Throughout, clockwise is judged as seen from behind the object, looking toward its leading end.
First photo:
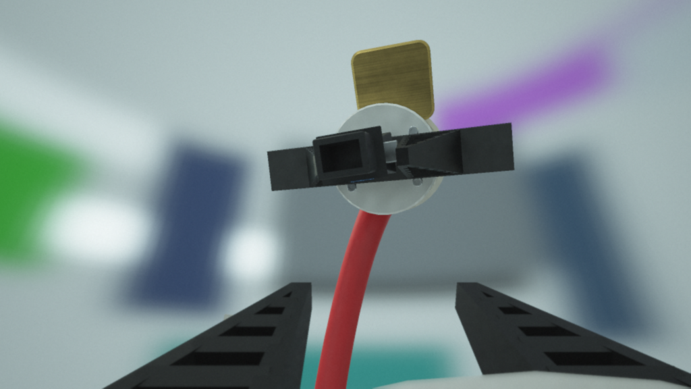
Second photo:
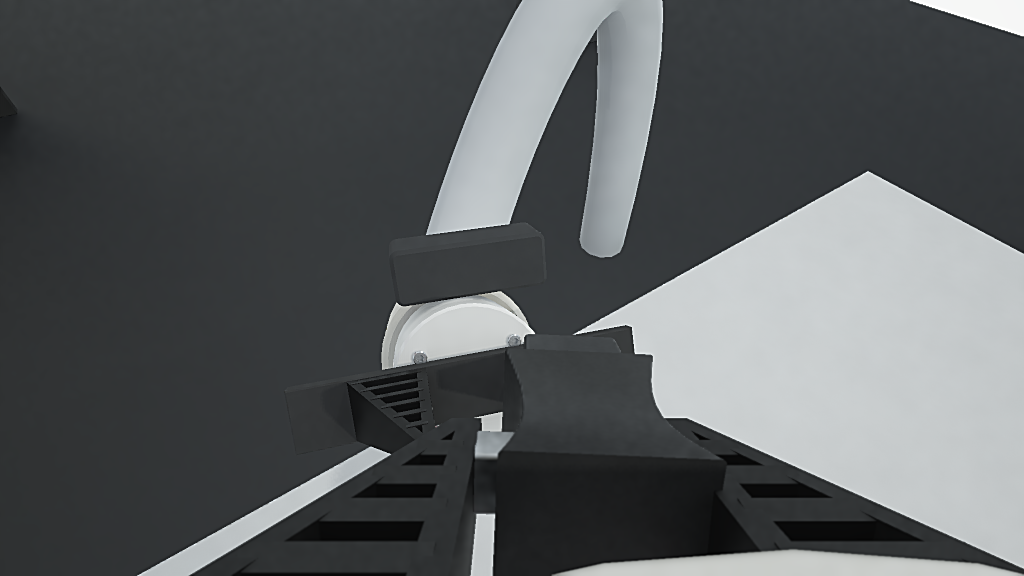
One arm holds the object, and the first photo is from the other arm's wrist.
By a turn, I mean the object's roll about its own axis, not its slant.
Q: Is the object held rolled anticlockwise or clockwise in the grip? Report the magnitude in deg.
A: clockwise, 3 degrees

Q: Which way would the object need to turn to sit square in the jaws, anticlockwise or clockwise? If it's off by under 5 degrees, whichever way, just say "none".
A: none
